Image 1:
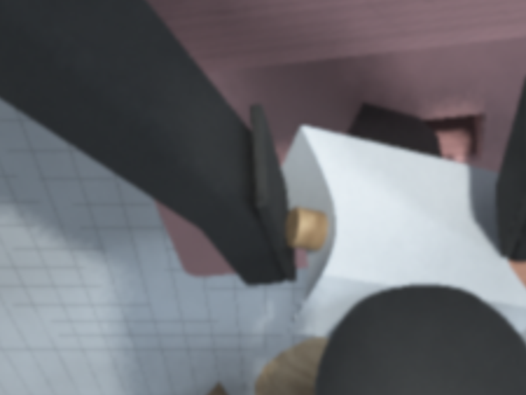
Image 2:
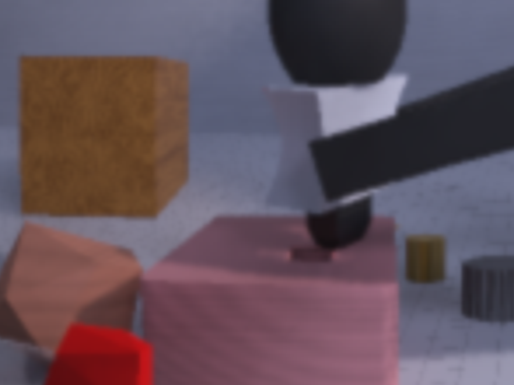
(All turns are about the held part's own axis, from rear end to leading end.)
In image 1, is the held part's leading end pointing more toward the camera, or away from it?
away
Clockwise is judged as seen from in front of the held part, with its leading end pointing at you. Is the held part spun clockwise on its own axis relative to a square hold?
no
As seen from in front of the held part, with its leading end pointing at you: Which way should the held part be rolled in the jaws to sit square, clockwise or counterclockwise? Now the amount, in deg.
clockwise, 29.1°
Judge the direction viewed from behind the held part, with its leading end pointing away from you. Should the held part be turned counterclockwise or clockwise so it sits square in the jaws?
counterclockwise
